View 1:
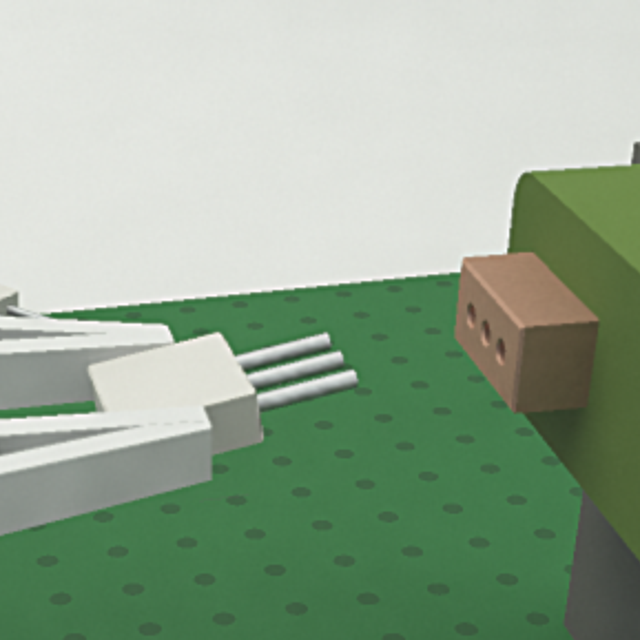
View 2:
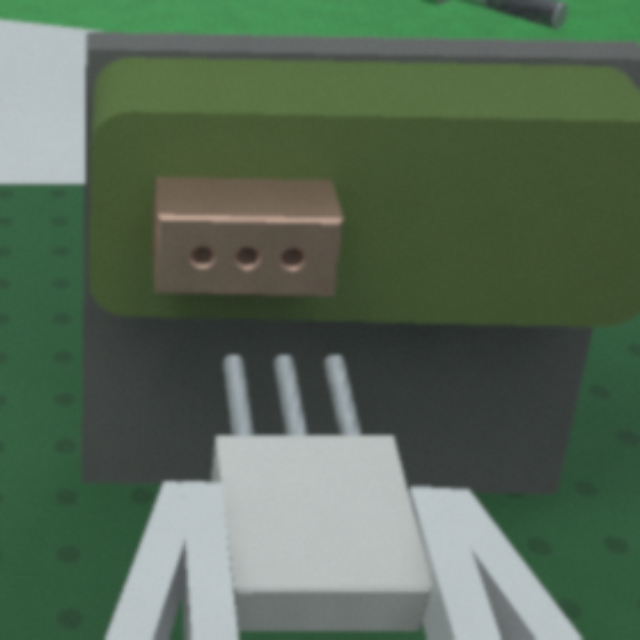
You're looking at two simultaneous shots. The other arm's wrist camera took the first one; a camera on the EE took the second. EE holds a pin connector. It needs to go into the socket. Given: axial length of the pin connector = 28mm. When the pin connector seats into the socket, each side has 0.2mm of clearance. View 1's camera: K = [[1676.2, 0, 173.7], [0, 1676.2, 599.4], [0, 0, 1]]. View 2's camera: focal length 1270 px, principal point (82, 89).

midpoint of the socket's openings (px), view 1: (485, 333)
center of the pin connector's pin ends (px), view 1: (341, 359)
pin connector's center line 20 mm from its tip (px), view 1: (170, 403)
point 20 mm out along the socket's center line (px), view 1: (316, 347)
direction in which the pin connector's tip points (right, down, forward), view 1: [0.96, -0.26, 0.09]
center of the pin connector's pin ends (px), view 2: (283, 362)
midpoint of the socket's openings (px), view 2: (247, 258)
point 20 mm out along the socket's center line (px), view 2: (265, 369)
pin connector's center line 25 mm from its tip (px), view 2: (324, 584)
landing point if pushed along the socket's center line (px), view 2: (265, 264)
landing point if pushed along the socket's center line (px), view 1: (490, 347)

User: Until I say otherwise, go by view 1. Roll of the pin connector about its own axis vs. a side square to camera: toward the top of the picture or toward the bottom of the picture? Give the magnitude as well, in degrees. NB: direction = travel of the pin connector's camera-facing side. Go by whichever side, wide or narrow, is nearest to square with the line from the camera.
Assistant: down, 28°

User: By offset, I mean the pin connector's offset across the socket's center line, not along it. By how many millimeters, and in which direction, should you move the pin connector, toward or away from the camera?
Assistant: 1.5 mm away from the camera

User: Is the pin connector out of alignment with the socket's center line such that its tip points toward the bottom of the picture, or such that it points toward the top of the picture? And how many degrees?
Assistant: up, 9°

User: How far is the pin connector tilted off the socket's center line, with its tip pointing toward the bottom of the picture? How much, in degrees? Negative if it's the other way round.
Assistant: -9

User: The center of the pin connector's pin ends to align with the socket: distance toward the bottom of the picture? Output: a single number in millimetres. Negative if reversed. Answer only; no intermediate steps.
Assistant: -1.7

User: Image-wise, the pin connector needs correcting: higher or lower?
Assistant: Higher

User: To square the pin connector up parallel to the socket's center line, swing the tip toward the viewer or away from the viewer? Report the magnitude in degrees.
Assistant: away, 2°

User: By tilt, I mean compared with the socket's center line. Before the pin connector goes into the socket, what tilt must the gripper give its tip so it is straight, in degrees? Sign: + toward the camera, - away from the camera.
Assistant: -2°
